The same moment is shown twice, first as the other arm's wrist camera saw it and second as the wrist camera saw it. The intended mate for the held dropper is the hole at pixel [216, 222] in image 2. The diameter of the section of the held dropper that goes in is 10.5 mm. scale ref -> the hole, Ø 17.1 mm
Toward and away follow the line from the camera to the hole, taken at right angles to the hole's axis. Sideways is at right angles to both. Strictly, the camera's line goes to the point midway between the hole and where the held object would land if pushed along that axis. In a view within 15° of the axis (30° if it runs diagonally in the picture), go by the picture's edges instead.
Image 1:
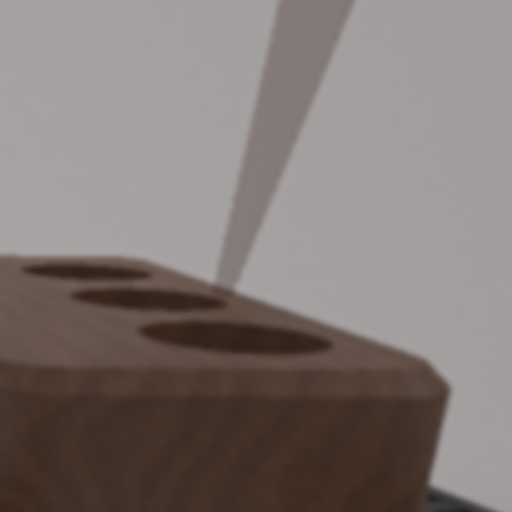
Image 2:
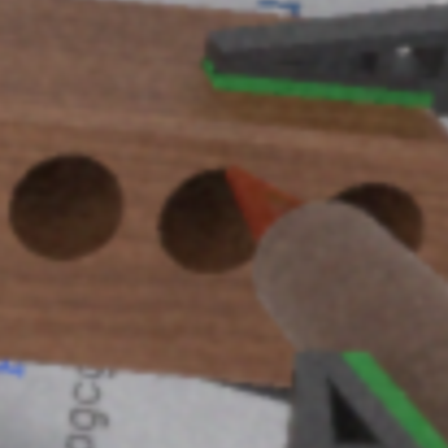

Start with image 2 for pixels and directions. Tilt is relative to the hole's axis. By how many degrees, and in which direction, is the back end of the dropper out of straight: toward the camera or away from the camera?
11°, toward the camera
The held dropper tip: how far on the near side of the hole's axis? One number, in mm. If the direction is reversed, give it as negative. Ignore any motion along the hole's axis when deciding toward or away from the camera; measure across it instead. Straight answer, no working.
6.2
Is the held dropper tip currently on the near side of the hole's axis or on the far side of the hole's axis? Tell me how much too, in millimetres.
6.2 mm to the near side
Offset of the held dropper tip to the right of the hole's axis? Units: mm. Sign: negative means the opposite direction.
5.3
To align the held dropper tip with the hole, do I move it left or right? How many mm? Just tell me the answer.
5.3 mm left
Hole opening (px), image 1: x=146, y=299
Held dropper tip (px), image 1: x=221, y=295
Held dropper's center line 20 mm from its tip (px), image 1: x=278, y=116
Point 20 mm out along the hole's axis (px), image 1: x=171, y=118
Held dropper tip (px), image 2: x=233, y=172
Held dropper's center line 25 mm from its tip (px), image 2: x=268, y=210
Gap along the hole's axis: 0.6 mm
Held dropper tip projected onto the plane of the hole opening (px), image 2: x=232, y=171
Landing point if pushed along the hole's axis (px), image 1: x=220, y=300
